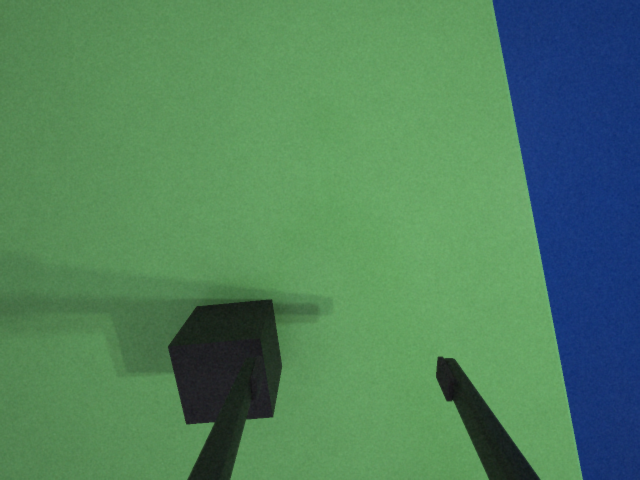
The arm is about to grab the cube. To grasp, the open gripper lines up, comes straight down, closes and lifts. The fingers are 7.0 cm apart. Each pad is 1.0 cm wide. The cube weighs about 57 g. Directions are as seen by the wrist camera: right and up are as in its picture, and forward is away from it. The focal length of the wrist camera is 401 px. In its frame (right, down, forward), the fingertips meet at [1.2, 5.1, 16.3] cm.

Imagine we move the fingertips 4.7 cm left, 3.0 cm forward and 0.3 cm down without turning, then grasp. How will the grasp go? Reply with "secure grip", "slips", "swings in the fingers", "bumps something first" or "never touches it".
secure grip
